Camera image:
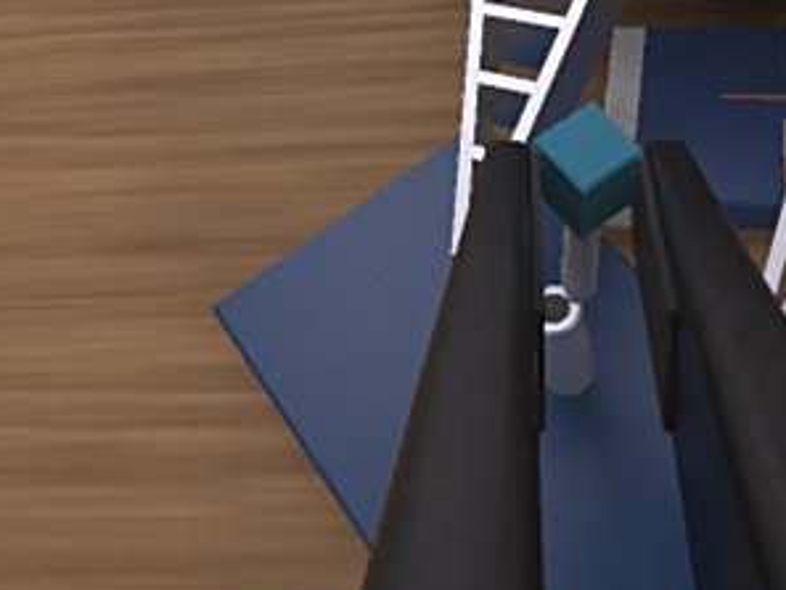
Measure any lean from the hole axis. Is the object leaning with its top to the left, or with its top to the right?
Top to the right
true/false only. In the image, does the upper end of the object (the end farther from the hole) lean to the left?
false
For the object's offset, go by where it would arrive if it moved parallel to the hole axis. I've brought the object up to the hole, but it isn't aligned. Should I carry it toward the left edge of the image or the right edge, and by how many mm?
The left edge, 4 mm
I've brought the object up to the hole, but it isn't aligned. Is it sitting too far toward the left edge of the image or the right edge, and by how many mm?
The right edge, 4 mm
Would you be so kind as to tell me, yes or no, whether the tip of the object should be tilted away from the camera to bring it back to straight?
No
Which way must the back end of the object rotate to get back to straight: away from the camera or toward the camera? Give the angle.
Away from the camera, 7°
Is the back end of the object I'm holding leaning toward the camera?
Yes.
